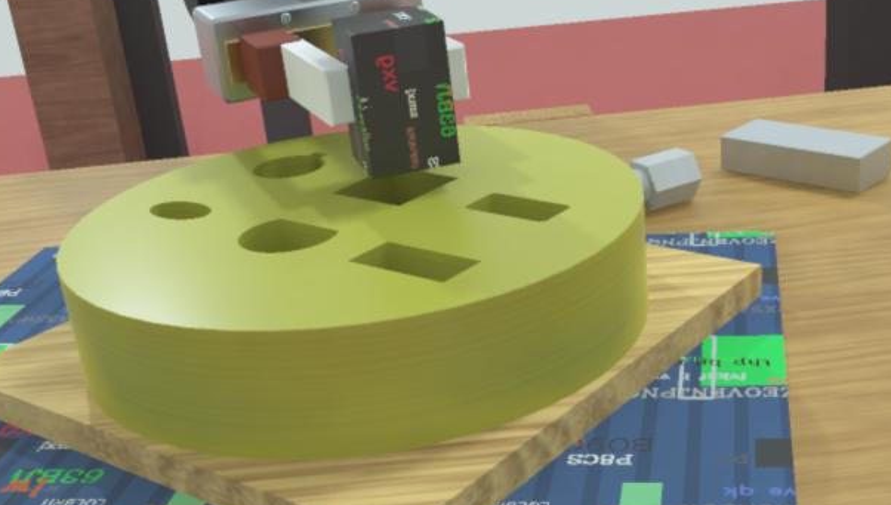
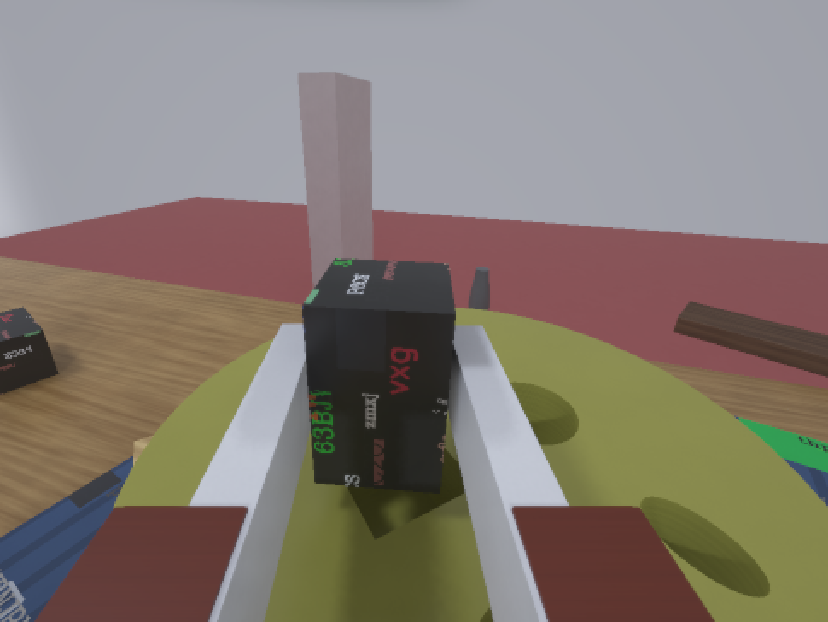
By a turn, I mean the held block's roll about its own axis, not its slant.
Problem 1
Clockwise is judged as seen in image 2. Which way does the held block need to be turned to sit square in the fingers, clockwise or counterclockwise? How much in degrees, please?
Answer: 6 degrees counterclockwise
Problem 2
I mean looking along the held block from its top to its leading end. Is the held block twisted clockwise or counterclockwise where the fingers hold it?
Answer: Clockwise
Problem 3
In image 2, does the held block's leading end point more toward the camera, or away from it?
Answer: Away
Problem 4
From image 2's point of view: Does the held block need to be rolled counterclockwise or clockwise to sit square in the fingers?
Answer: Counterclockwise
